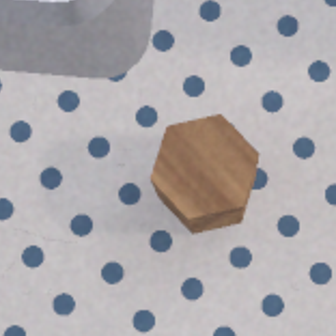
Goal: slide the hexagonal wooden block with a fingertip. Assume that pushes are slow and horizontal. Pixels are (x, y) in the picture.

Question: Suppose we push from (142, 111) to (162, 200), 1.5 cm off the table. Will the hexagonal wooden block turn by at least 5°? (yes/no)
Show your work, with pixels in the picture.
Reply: In the picture, it goes mostly down.
The center of mass is at (206, 177).
The push's line passes left of the center of mass.
Pushing down, left of the center of mass, turns it counterclockwise.
Answer: yes
